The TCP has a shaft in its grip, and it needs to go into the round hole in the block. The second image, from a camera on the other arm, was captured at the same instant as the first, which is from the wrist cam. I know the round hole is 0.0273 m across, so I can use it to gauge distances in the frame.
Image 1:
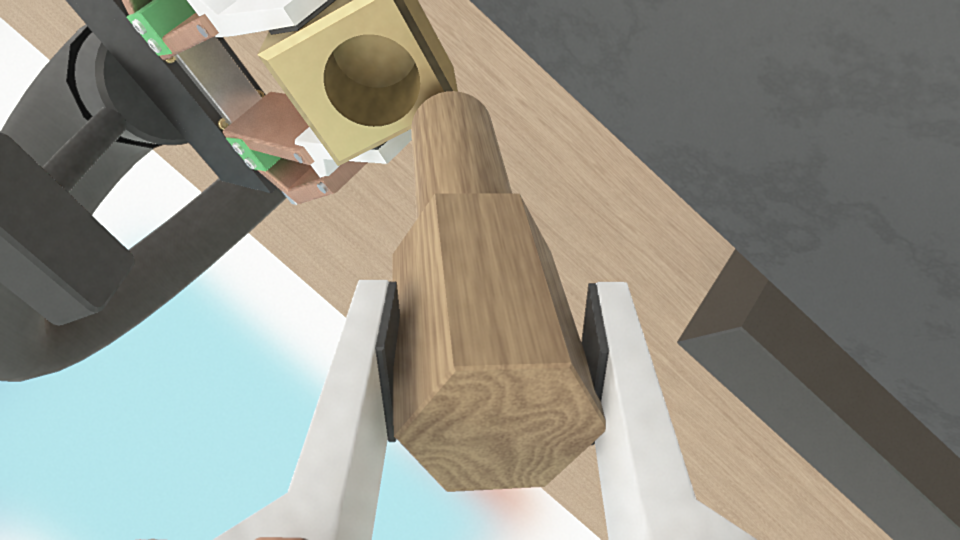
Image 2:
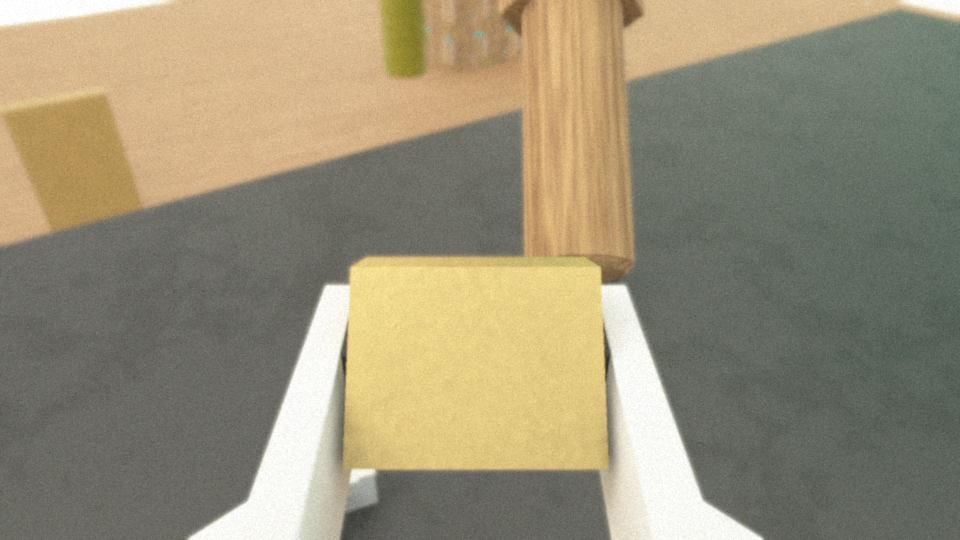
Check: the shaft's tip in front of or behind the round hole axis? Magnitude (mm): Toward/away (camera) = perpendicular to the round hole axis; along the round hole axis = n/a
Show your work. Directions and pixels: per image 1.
Image 1: tip at (451, 126), round hole at (372, 82)
Image 2: tip at (579, 275), round hole at (481, 281)
Let g be the gap along the axis, d the offset away from image 1's camera, and s the offset to the right in image 1
s ≈ 22.2 mm
In image 1 it looks 9.7 mm out along the axis: 0.37 g + 0.92 d - 0.14 s = 9.7
In image 2 it looks 1.3 mm out along the axis: 0.98 g + 0.08 d - 0.16 s = 1.3
Solving: g = 3.9 mm, d = 12.3 mm
Final answer: Behind, 12.3 mm

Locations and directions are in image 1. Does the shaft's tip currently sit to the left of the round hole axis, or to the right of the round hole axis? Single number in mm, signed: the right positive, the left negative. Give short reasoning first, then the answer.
Tip at (451, 126), round hole at (372, 82)
Gap along the axis ≈ 3.9 mm
Pushed straight in, it lands at (450, 121)
Its miss has a component of 76.6 px to the right
Scale that way ≈ 3.44 px/mm
Offset = 76.6 / 3.44 = 22.3 mm
Final answer: 22.3

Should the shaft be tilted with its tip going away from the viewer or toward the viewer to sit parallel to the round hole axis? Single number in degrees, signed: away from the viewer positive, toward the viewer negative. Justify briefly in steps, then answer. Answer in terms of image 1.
Tip at (451, 126)
50 mm back along its center line: (467, 219)
If it were straight, that would be at (464, 219)
The difference has a component of 0.1 px away from the viewer
At about 3.59 px/mm, that's 0.1 / 3.59 = 0.0 mm
Its tail end leans asin(0.0 / 50) = 0° that way
Final answer: 0

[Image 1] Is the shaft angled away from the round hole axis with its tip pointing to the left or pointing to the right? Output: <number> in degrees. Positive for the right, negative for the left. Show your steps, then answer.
Tip at (451, 126)
50 mm back along its center line: (467, 219)
If it were straight, that would be at (464, 219)
The difference has a component of 2.4 px to the right
At about 4.26 px/mm, that's 2.4 / 4.26 = 0.6 mm
Its tail end leans asin(0.6 / 50) = 1° that way, so its tip points to the left
Final answer: -1
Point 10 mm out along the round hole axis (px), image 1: (371, 96)
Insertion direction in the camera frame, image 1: [-0.09, -0.60, 0.80]
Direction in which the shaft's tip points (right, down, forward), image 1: [-0.10, -0.60, 0.80]
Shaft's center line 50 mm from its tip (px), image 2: (573, 65)
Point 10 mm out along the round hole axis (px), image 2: (481, 231)
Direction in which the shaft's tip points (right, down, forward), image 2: [-0.01, 0.98, -0.22]
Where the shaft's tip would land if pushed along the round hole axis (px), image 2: (579, 293)

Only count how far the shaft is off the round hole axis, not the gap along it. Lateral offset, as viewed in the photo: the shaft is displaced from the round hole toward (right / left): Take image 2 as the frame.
Right

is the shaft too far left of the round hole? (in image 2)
no
